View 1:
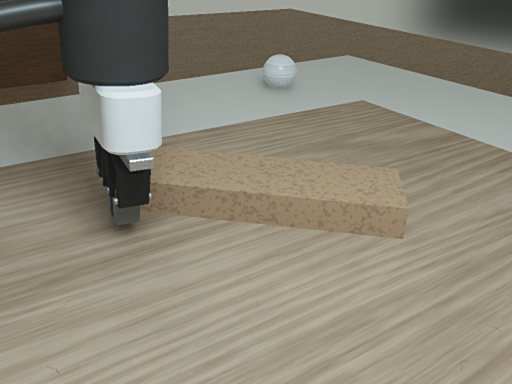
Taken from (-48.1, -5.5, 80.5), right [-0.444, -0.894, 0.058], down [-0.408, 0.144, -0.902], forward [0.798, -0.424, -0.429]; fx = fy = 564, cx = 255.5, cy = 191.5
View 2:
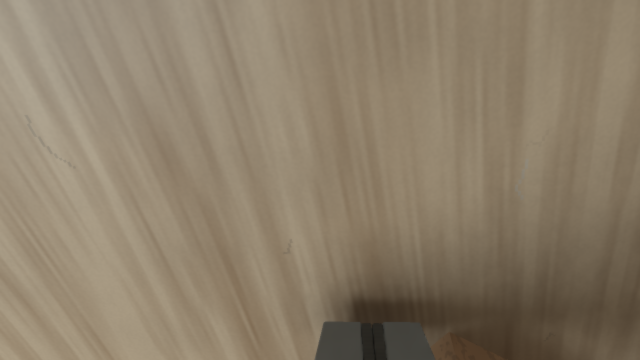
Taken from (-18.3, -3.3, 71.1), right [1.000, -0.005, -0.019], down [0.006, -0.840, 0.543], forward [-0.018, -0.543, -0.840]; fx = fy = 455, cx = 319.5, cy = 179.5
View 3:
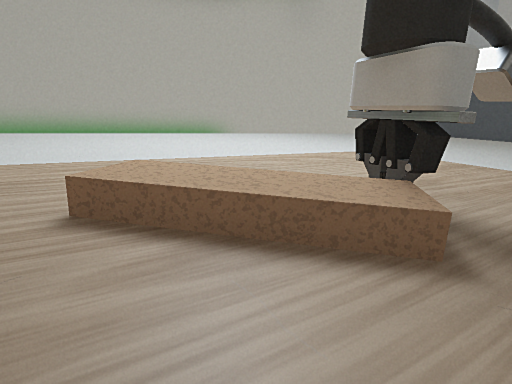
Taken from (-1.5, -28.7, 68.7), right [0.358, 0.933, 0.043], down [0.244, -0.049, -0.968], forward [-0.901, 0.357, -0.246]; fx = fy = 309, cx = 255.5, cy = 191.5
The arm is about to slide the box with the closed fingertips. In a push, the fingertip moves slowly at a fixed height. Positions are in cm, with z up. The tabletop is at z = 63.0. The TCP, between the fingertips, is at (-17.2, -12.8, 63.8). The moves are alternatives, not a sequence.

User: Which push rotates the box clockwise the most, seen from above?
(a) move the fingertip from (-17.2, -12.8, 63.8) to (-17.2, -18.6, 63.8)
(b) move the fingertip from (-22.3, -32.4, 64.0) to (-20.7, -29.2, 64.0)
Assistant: (a)
